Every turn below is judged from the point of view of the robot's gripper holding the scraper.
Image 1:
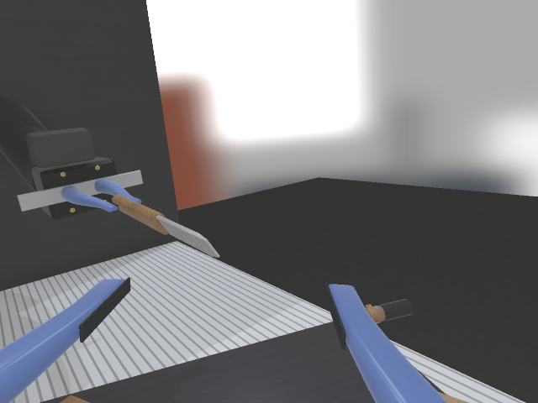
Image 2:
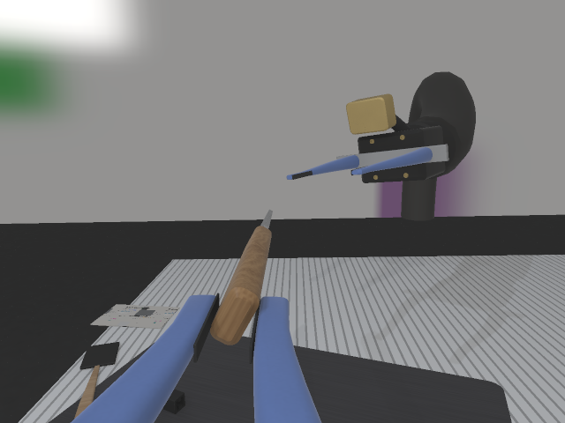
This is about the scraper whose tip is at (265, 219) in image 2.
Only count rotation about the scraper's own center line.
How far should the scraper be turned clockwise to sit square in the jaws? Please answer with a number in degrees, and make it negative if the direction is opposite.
-27
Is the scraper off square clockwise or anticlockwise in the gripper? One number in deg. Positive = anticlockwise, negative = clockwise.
-27
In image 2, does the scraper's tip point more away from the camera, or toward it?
Away
